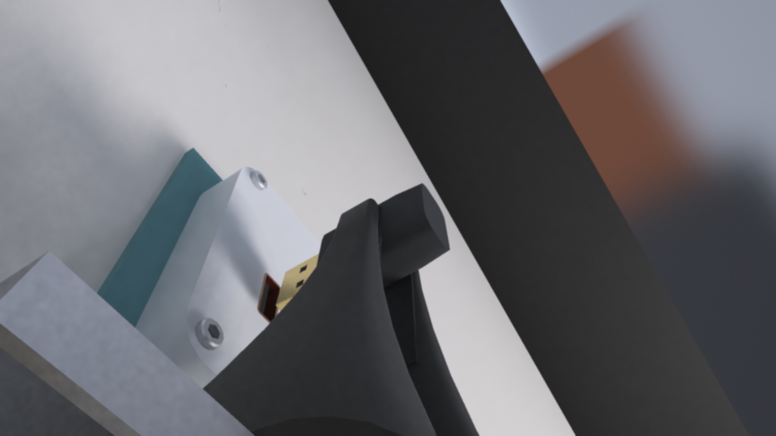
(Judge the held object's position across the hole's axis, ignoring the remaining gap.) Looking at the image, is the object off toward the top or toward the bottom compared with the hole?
It's off toward the bottom of the image.

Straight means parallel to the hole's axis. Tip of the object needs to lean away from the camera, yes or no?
No

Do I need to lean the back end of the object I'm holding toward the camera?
No.

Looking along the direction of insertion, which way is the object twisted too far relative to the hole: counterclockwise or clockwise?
clockwise

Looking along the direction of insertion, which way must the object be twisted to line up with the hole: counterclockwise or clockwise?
counterclockwise

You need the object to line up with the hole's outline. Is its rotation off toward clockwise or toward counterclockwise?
It's off toward clockwise.
